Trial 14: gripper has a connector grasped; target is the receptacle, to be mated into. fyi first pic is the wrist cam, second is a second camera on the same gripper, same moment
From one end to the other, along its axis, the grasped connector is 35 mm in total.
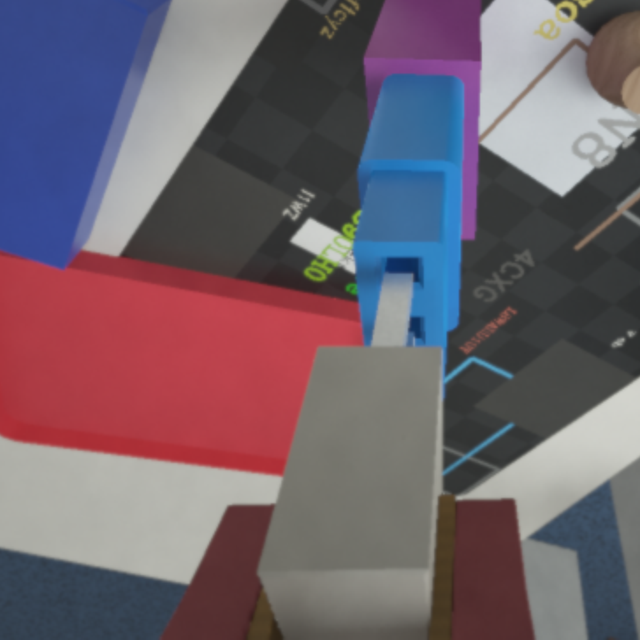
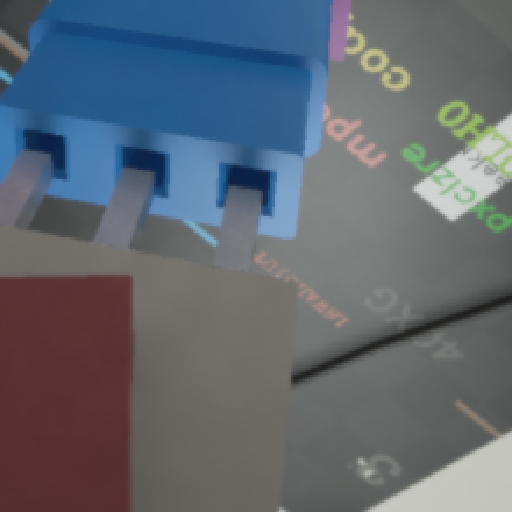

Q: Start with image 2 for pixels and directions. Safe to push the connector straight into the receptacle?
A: Yes. It's lined up and straight, so guide it straight in.

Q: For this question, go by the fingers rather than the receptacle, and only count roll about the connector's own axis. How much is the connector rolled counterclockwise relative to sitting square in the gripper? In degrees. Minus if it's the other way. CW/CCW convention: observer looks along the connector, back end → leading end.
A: -1.3
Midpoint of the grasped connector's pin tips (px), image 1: (402, 340)
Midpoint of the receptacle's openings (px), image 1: (402, 331)
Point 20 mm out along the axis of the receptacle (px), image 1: (384, 475)
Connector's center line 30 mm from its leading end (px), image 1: (369, 598)
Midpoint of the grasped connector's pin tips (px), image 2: (138, 182)
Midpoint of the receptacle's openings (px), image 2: (141, 171)
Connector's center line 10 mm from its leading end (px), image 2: (111, 256)
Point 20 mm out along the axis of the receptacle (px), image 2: (82, 333)
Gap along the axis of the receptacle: 0.16 cm
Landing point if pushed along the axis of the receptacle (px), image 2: (142, 172)
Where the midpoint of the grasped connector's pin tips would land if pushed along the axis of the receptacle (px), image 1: (403, 331)

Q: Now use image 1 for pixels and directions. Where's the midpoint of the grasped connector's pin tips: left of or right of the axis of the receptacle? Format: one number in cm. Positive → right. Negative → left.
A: 0.01
